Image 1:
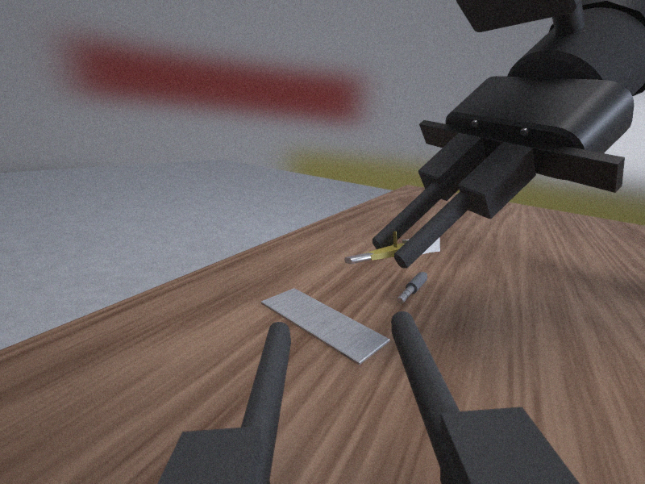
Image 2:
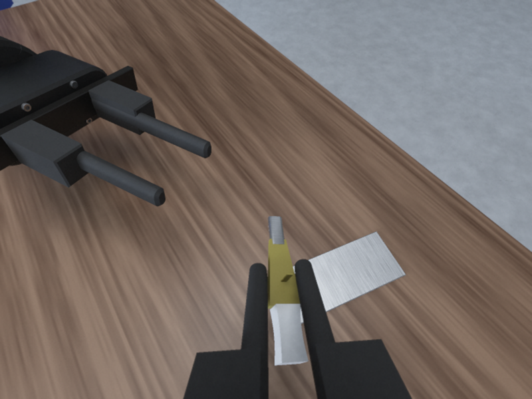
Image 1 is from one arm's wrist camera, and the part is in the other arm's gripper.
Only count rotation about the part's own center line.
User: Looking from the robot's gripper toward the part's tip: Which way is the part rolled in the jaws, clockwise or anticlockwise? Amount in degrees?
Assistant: 19 deg clockwise
